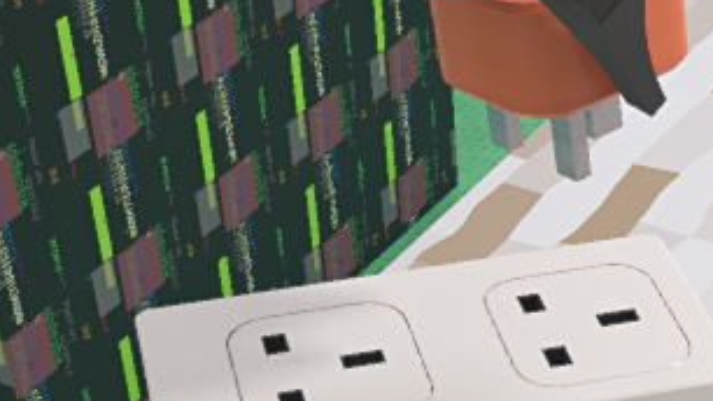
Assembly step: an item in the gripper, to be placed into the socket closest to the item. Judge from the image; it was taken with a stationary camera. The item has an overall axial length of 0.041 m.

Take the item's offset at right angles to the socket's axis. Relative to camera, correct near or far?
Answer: Near
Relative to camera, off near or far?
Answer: Far
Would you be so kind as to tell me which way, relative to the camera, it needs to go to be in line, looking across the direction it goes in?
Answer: Toward the camera
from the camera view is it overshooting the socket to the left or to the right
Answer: to the left
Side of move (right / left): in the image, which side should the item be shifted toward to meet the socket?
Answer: Right
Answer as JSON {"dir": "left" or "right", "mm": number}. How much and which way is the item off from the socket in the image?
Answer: {"dir": "left", "mm": 1.6}
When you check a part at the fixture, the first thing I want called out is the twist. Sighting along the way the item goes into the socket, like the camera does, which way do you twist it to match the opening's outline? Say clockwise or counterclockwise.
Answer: clockwise
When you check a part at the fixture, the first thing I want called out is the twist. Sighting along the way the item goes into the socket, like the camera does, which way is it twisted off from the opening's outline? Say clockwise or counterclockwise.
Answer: counterclockwise
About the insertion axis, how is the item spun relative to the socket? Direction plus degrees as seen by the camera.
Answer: CCW 24°
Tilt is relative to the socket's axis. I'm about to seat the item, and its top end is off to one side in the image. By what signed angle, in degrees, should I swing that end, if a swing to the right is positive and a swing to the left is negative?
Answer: 6°
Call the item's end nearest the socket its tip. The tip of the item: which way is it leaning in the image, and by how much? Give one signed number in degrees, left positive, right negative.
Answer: -6°
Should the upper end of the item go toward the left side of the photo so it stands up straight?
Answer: No
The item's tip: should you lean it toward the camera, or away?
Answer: away
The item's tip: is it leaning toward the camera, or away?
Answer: toward
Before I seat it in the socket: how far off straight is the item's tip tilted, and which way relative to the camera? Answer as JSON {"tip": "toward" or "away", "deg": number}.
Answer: {"tip": "toward", "deg": 3}
